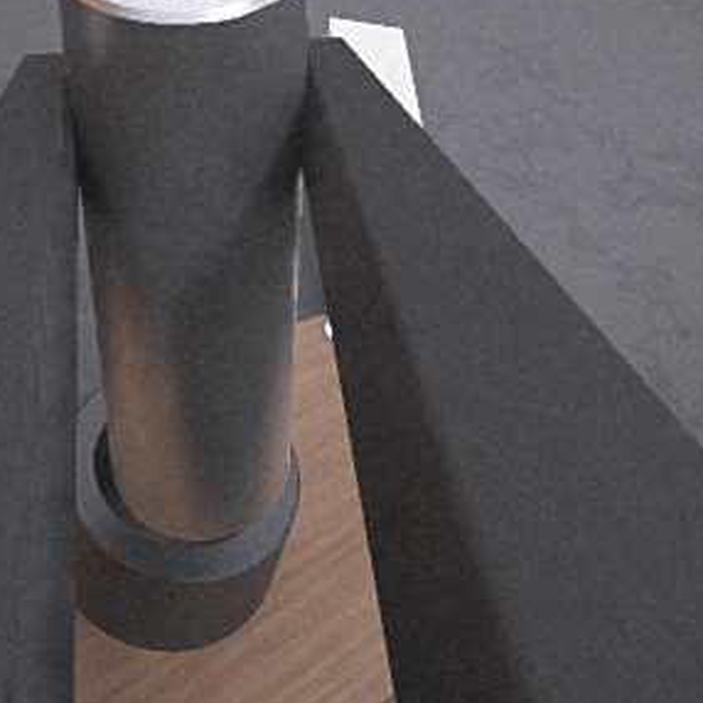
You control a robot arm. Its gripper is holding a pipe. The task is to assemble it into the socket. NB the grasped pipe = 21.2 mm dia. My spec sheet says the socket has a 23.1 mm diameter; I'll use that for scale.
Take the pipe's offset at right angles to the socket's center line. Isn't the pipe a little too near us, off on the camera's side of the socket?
Yes

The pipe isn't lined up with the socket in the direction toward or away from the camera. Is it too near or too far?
Too near

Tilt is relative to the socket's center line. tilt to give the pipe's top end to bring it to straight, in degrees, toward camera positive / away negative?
-4°

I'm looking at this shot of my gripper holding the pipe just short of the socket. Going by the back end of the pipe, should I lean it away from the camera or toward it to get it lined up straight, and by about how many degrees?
Away from the camera, 4°

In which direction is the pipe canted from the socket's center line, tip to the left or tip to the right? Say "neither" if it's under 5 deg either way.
Right
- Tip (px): (200,456)
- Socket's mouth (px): (182,464)
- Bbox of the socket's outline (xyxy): [93, 391, 269, 546]
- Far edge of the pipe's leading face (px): (217,384)
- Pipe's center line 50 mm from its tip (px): (189,138)
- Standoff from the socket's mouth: 10.4 mm
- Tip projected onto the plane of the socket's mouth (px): (186,507)
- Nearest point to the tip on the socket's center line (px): (195,413)
